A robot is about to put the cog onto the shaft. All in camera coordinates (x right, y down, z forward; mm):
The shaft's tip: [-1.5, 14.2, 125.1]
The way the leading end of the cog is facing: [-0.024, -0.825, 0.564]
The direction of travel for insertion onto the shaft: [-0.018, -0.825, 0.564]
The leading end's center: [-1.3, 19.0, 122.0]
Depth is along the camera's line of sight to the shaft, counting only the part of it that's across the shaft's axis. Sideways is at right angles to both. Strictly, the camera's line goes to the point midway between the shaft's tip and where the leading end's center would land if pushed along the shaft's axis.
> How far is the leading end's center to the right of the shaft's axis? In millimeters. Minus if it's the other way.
0.1
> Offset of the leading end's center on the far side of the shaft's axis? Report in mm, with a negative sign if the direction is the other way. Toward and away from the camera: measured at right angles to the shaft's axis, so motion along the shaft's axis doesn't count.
0.1
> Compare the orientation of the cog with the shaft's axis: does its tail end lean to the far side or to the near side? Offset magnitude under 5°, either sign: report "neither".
neither
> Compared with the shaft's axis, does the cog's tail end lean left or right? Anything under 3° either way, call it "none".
none
